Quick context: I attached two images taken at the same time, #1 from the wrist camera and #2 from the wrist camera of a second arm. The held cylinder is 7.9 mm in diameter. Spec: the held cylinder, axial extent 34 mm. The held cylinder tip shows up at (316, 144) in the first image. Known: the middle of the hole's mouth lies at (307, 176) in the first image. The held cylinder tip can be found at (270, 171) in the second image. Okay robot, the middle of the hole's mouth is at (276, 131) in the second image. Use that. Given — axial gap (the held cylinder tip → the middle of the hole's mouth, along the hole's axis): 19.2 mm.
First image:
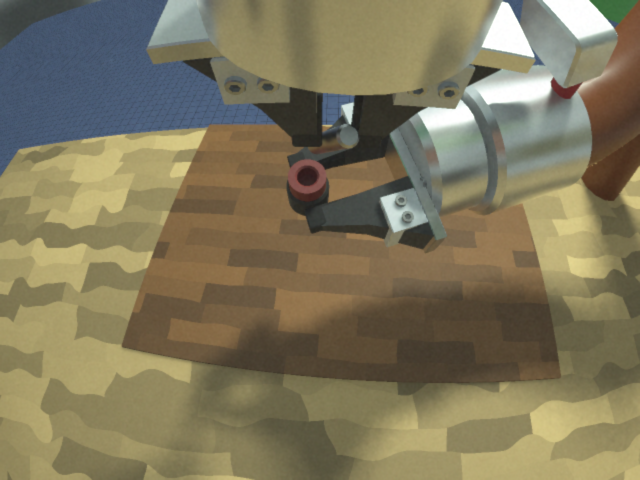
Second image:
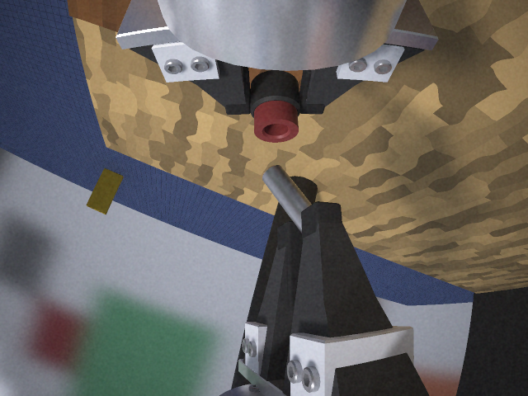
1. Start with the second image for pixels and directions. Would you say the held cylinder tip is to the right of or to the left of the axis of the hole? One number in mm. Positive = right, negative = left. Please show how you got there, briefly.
Tip at (270, 171), hole at (276, 131)
Gap along the axis ≈ 19.2 mm
Pushed straight in, it lands at (269, 124)
Its miss has a component of 6.5 px left
Scale that way ≈ 2.67 px/mm
Offset = 6.5 / 2.67 = 2.4 mm
So: -2.4
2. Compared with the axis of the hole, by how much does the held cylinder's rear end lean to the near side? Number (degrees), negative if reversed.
10
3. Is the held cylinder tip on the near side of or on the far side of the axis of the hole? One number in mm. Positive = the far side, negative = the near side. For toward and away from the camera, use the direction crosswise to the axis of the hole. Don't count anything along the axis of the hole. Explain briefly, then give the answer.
The second image: tip at (270, 171), hole at (276, 131)
The first image: tip at (316, 144), hole at (307, 176)
Let g be the gap along the axis, d the offset away from the second image's camera, and s the offset to the right in the second image
s ≈ -2.4 mm
In the second image it looks 13.5 mm out along the axis: 0.85 g + 0.53 d + 0.01 s = 13.5
In the first image it looks 4.5 mm across the axis (right is positive): -0.97 d + 0.26 s = 4.5
Solving: g = 19.2 mm, d = -5.3 mm
So: -5.3
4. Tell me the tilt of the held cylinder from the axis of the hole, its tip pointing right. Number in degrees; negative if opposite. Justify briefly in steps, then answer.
Tip at (270, 171)
10 mm back along its center line: (287, 193)
If it were straight, that would be at (271, 199)
The difference has a component of 16.0 px right
At about 3.07 px/mm, that's 16.0 / 3.07 = 5.2 mm
Its rear end leans asin(5.2 / 10) = 31° that way, so its tip points left
So: -31
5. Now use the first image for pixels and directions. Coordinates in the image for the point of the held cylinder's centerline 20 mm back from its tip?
(333, 139)
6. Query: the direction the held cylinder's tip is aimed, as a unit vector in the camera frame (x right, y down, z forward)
[-0.31, -0.16, 0.94]
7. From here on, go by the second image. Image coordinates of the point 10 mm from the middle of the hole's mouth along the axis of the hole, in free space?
(277, 154)
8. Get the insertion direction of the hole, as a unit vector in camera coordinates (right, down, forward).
[-0.01, -0.94, 0.33]
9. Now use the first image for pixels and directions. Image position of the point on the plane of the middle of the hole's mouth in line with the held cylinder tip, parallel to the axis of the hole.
(316, 168)
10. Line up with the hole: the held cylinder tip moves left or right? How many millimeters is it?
4.4 mm left
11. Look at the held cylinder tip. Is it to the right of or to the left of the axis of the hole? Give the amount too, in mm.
4.4 mm right
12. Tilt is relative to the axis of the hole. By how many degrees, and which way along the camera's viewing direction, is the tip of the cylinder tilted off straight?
29° away from the camera
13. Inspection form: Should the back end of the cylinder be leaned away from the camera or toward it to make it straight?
The back end should be leaned 29° away from the camera.
